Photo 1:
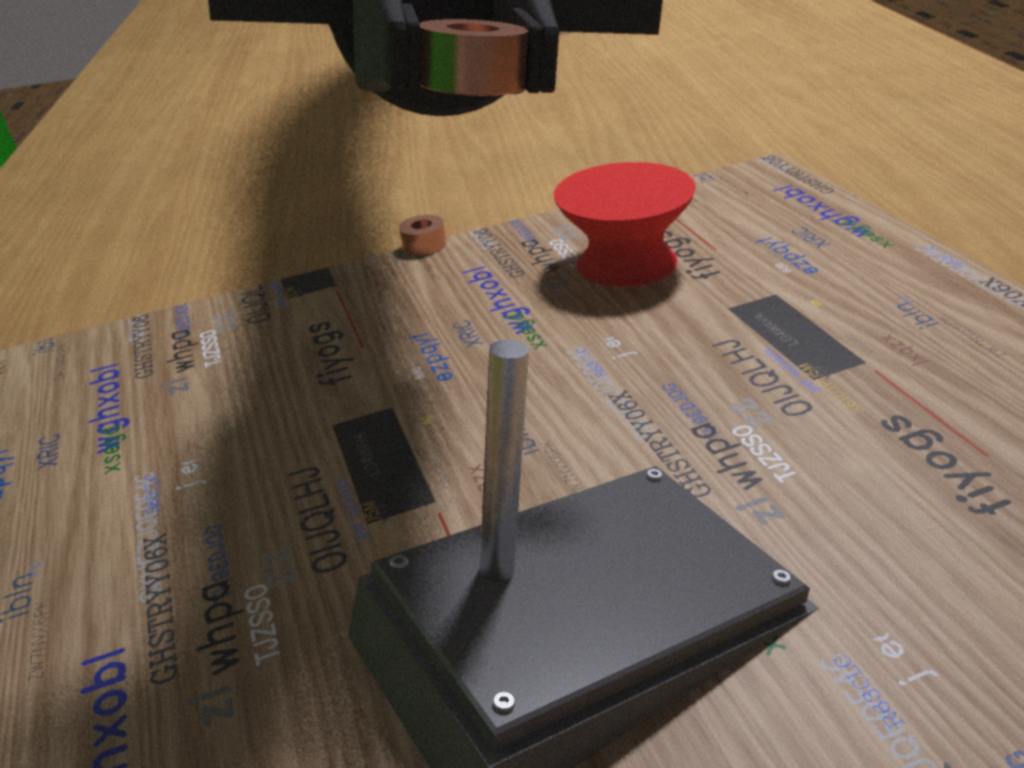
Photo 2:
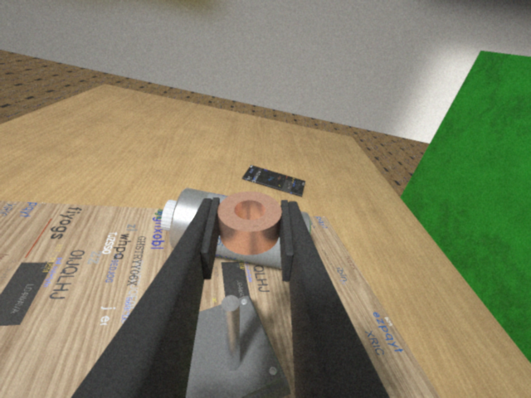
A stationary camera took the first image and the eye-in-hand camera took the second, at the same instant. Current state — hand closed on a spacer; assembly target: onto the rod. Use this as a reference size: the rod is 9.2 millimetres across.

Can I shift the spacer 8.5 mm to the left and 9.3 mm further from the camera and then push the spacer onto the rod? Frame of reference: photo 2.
Yes. It's already straight, so go ahead.
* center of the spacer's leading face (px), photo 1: (471, 84)
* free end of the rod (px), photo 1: (509, 348)
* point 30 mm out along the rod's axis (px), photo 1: (516, 222)
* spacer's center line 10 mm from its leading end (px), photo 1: (473, 32)
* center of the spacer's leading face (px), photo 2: (249, 233)
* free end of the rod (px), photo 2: (230, 303)
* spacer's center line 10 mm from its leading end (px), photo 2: (249, 211)
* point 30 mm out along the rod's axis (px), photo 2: (228, 263)
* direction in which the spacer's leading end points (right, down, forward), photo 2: [-0.04, 0.80, 0.60]
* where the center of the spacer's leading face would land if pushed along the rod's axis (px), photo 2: (248, 319)
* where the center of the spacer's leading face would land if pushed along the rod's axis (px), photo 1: (464, 333)
